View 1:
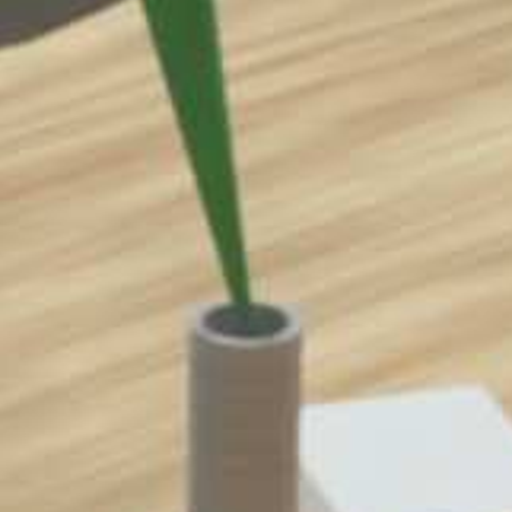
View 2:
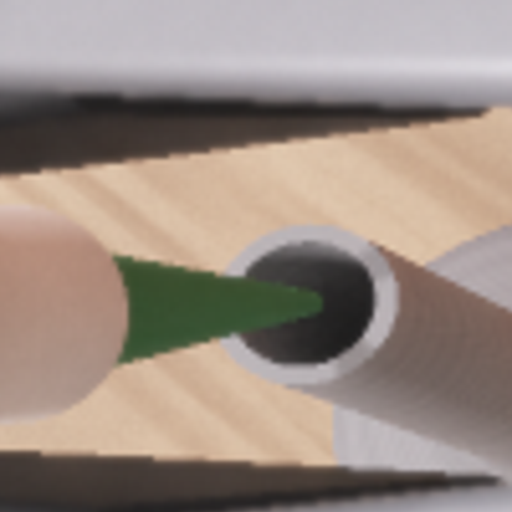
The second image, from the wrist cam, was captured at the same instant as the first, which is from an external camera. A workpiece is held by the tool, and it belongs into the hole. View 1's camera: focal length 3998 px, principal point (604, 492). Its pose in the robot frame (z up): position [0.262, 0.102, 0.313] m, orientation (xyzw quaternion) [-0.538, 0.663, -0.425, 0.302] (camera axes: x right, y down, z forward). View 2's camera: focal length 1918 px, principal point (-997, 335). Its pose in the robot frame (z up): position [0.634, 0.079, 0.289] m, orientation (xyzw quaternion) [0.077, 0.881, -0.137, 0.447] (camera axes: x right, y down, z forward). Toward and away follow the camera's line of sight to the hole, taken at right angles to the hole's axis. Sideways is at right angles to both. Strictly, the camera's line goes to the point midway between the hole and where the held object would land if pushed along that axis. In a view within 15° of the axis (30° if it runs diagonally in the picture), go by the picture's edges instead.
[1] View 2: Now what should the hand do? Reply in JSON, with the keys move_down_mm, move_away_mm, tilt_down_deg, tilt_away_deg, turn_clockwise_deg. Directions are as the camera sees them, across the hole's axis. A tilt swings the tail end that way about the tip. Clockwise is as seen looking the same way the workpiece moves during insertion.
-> {"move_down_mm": 0.4, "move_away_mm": 0.6, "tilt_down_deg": -9, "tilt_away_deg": 8, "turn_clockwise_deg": 0}

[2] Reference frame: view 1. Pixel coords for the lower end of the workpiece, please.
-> (245, 320)

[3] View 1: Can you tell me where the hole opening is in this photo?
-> (246, 320)

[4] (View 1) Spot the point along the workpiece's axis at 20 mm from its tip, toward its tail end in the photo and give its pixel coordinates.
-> (214, 171)

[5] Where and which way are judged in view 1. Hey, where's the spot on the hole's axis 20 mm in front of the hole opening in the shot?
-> (248, 166)

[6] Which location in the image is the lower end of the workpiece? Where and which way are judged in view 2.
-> (309, 302)

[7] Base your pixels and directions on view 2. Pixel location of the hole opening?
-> (301, 304)

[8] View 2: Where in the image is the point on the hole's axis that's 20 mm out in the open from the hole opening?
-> (193, 257)

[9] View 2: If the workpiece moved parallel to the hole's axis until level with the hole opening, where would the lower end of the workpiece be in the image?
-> (311, 303)

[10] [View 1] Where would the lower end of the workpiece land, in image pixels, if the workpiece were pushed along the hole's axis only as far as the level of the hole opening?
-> (245, 323)
